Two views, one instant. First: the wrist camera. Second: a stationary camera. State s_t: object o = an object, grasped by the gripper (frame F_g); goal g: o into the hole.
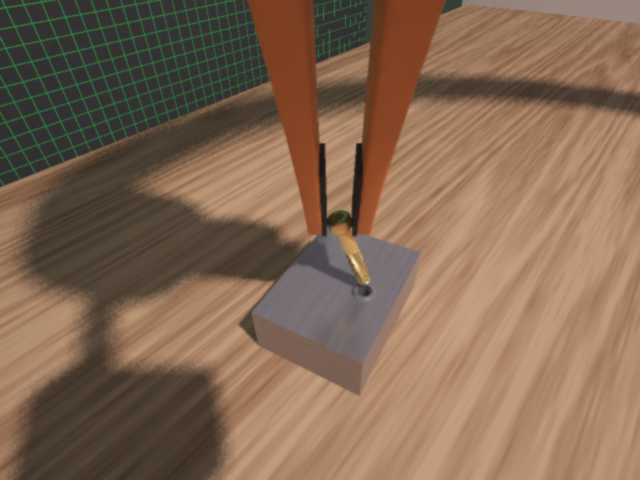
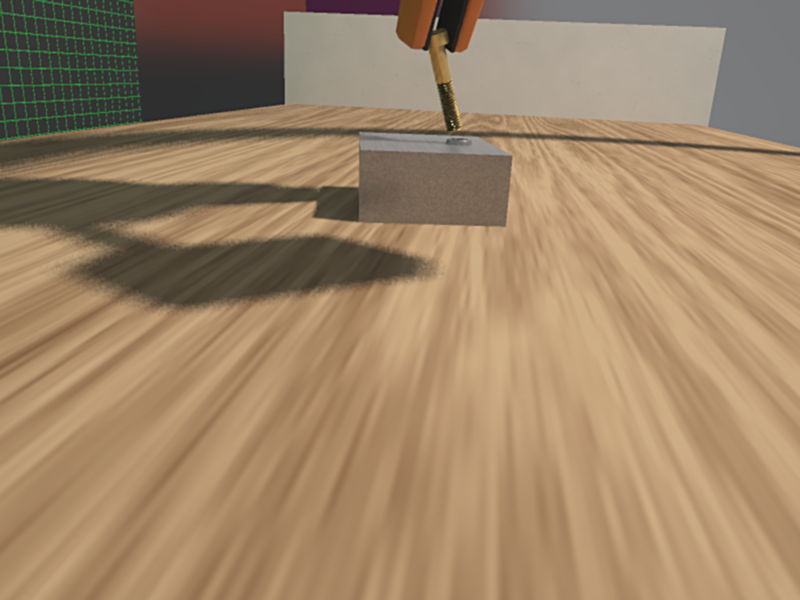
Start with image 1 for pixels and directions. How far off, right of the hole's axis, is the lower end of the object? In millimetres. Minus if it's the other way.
-0.5

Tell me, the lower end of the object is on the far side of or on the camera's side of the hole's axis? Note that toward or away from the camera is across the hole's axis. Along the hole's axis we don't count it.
far side
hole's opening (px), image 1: (364, 290)
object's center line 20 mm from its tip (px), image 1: (349, 245)
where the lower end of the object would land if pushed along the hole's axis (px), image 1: (363, 284)
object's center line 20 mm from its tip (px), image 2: (442, 75)
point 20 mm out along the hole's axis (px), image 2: (463, 81)
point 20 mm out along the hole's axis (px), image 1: (367, 255)
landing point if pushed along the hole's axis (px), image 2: (453, 138)
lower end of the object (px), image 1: (363, 279)
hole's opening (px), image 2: (459, 139)
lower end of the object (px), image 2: (454, 130)

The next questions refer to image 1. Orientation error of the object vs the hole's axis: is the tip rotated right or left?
right

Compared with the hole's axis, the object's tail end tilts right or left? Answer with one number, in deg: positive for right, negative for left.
-19
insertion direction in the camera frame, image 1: [0.02, 0.75, 0.66]
